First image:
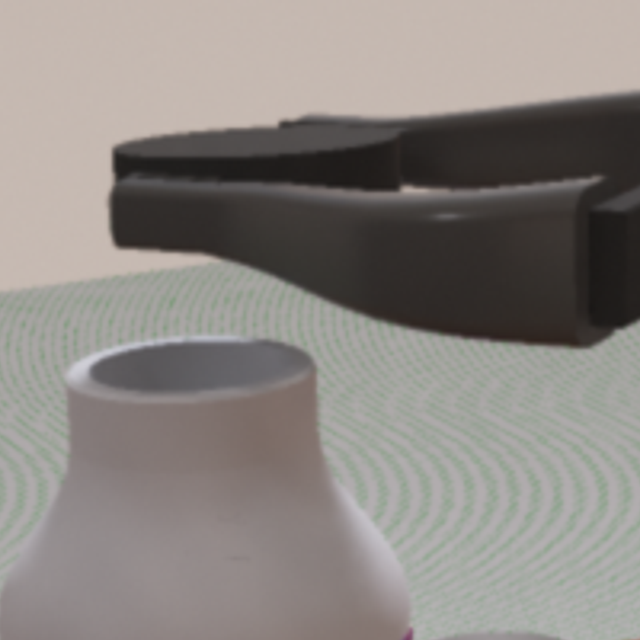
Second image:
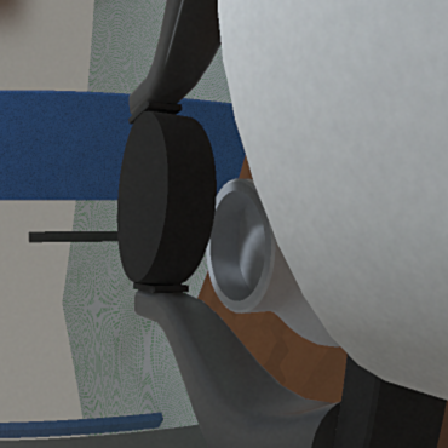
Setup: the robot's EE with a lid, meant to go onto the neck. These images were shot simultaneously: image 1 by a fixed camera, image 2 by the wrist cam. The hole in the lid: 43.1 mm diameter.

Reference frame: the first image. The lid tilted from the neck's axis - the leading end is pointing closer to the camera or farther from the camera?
closer
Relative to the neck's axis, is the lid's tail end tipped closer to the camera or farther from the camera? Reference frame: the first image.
farther
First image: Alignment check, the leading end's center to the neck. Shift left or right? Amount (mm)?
left, 12.5 mm
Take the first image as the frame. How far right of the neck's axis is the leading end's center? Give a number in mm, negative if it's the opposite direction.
12.5
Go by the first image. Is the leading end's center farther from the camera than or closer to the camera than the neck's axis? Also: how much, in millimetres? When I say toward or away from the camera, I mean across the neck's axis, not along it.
farther, 7.4 mm
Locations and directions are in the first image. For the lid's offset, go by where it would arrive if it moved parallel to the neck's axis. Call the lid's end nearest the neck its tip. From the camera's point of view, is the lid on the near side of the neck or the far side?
The far side.
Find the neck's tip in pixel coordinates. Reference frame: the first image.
(190, 365)
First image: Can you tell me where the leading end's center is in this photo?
(258, 219)
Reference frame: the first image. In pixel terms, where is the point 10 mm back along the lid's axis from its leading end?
(255, 158)
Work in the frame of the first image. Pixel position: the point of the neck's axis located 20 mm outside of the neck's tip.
(183, 246)
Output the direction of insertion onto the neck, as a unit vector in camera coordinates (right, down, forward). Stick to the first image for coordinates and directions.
[0.06, 0.93, 0.37]
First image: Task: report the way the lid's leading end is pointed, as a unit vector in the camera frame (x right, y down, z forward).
[0.05, 0.96, 0.29]
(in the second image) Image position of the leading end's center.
(180, 200)
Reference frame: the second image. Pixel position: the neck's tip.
(234, 245)
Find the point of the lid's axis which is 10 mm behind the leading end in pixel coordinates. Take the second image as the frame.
(147, 197)
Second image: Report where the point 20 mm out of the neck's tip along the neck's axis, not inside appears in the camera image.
(179, 246)
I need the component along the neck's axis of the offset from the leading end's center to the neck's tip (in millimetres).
22.2 mm
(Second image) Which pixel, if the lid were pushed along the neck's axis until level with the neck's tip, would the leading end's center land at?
(244, 202)
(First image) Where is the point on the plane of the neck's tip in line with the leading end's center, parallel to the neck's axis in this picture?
(264, 350)
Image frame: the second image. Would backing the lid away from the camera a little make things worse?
No
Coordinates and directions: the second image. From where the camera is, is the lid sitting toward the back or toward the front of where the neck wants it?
front
